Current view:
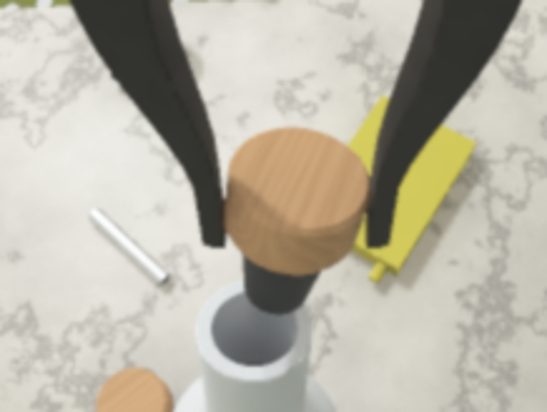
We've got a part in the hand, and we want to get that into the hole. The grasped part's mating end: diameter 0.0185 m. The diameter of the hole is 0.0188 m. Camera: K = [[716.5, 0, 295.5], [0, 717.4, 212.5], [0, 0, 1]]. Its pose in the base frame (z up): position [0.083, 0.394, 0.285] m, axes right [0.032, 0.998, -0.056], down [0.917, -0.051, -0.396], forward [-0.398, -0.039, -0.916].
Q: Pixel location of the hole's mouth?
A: (254, 327)

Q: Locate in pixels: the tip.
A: (276, 286)

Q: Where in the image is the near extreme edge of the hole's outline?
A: (253, 367)

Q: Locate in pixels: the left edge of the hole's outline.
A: (210, 326)

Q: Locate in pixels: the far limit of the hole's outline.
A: (255, 290)

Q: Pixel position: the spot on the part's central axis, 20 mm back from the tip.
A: (289, 229)

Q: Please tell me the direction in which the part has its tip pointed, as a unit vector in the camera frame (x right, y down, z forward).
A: [-0.14, 0.63, 0.77]

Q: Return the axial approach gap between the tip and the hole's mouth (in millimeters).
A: 5.4

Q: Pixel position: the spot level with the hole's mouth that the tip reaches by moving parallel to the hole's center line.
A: (275, 300)

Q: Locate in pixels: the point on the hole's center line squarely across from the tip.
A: (254, 314)

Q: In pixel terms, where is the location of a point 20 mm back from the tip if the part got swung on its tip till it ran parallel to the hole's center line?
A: (278, 229)

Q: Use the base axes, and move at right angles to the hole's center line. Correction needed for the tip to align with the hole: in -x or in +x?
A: +x

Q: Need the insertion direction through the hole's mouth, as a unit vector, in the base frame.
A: [0.27, -0.10, -0.96]

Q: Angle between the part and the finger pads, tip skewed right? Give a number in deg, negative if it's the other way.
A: -8

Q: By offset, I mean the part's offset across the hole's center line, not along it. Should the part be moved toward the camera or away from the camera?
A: toward the camera

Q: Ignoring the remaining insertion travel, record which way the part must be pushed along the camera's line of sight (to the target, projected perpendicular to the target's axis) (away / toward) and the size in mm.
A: Toward, 6.9 mm

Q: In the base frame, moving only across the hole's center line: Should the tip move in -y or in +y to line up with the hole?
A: -y

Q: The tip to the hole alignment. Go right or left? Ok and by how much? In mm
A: 4.5 mm left

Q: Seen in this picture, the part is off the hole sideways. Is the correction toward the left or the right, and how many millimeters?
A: Toward the left, 4.5 mm

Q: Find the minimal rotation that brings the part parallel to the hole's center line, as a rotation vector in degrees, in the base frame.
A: [6, 0, 2]

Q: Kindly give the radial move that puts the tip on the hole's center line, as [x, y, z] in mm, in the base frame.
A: [6.5, -4.5, 2.3]
